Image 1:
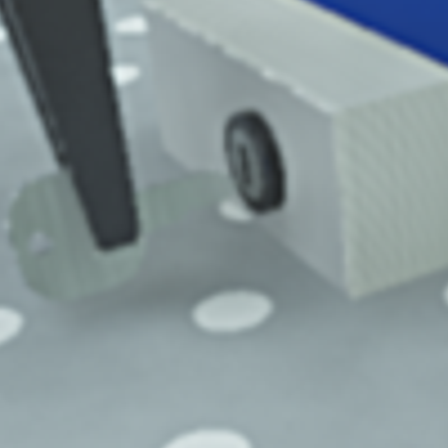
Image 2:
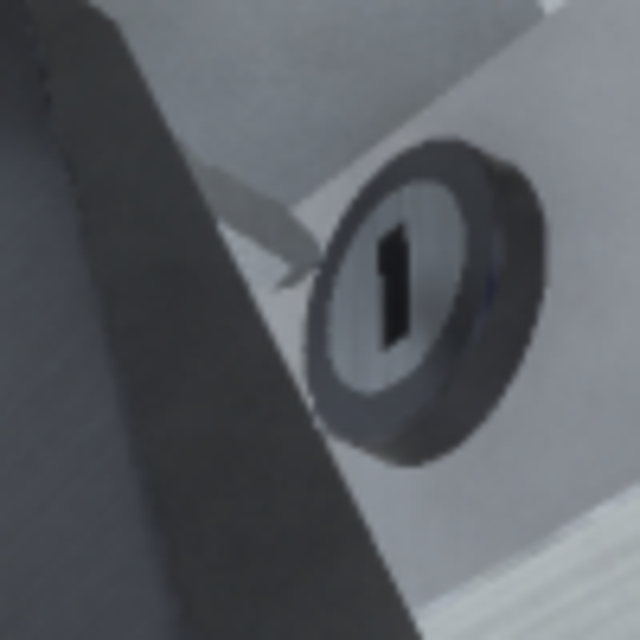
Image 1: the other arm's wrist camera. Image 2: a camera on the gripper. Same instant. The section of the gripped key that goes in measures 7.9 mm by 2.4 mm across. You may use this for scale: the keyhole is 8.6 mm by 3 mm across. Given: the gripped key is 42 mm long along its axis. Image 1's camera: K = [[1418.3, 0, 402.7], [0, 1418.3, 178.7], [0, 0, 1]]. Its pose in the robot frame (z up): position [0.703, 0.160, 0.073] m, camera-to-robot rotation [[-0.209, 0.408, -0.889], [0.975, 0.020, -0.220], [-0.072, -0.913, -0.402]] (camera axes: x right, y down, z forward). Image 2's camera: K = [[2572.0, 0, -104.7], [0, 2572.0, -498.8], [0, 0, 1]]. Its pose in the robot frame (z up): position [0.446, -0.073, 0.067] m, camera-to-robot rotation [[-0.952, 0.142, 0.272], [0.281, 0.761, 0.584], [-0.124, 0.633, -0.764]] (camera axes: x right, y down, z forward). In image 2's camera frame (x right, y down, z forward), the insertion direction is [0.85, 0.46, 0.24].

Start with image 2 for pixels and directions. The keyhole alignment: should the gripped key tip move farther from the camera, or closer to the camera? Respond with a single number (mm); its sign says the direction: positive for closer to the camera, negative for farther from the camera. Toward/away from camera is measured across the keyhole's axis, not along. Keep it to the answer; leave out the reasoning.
+3.8

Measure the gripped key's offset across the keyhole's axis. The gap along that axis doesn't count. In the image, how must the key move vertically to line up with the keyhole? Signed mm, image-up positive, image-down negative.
+1.0 mm

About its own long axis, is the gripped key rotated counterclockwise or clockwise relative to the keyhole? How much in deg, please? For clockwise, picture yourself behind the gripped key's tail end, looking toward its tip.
18° counterclockwise

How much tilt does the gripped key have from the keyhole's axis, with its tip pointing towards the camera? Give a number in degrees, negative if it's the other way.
-2

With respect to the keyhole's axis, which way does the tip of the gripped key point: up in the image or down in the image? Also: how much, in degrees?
5° down

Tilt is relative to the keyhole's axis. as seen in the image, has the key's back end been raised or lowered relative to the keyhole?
it's been raised.
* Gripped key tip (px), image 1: (234, 184)
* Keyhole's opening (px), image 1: (245, 164)
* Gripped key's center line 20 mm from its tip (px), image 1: (132, 215)
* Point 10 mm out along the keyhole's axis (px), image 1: (197, 178)
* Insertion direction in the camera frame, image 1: [0.86, -0.26, 0.44]
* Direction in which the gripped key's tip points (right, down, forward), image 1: [0.90, -0.28, 0.35]
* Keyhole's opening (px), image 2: (394, 285)
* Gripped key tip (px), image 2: (307, 260)
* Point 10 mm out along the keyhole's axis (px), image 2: (267, 223)
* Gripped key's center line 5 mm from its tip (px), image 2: (248, 224)
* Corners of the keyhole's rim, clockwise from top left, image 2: (378, 238), (407, 217), (411, 334), (381, 354)
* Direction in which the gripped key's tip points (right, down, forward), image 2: [0.80, 0.55, 0.26]
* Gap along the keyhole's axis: 4.2 mm
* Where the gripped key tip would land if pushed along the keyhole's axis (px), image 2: (360, 286)
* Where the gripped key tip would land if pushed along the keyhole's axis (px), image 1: (254, 179)
